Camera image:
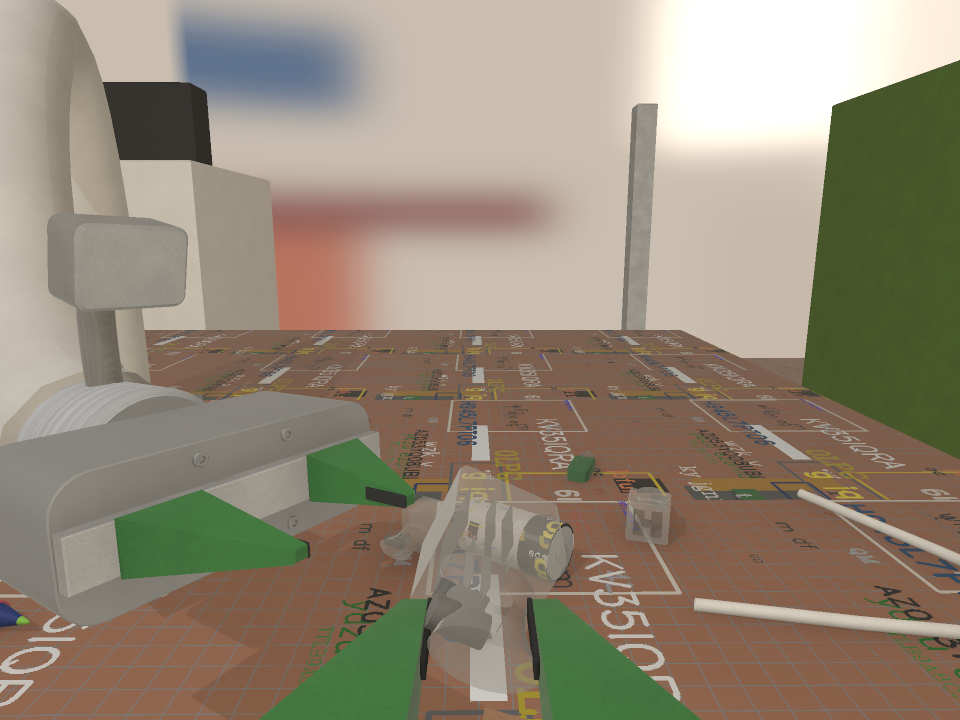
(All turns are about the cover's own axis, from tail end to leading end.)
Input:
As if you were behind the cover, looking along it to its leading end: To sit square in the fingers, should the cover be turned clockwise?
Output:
No
